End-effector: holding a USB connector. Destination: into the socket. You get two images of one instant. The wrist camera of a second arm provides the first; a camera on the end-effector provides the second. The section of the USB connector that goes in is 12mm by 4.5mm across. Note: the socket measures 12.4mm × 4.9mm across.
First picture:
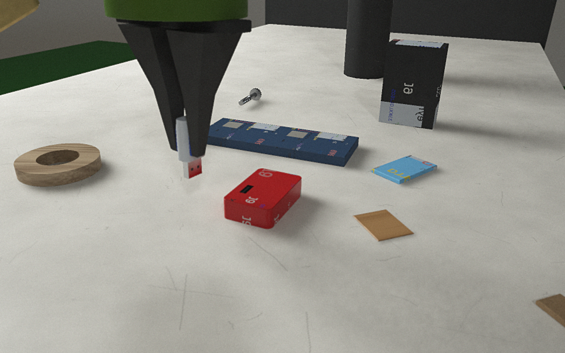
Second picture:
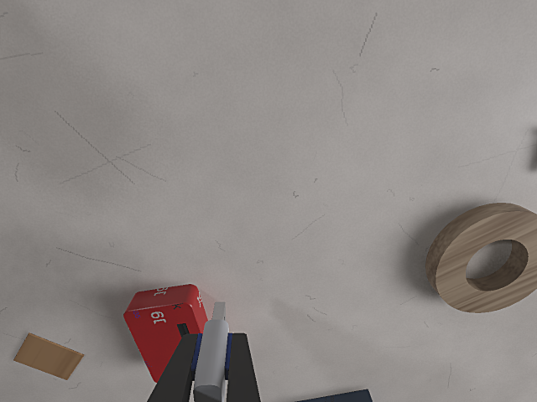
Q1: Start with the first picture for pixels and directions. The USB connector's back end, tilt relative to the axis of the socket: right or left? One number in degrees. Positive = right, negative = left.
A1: 1
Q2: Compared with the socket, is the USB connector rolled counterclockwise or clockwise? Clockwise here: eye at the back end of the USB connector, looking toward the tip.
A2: Clockwise
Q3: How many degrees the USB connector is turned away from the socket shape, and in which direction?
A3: 11° clockwise
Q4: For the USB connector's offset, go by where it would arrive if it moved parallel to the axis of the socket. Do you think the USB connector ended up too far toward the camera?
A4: Yes
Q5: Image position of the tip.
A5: (193, 175)
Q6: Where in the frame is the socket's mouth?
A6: (246, 189)
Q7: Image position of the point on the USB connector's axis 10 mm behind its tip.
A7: (192, 160)
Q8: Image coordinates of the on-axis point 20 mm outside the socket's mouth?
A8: (246, 161)
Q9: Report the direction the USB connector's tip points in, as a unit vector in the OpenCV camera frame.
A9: [-0.02, 0.92, 0.40]
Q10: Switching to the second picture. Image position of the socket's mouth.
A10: (184, 332)
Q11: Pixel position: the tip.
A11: (220, 312)
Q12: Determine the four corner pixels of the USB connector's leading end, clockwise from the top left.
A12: (214, 301), (225, 301), (226, 322), (215, 322)
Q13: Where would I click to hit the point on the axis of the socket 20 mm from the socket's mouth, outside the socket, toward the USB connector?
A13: (174, 367)
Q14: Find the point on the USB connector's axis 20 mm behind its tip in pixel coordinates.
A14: (214, 352)
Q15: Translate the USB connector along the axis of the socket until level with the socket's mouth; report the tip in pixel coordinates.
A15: (224, 290)
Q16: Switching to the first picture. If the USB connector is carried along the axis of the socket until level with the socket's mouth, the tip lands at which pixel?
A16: (194, 195)
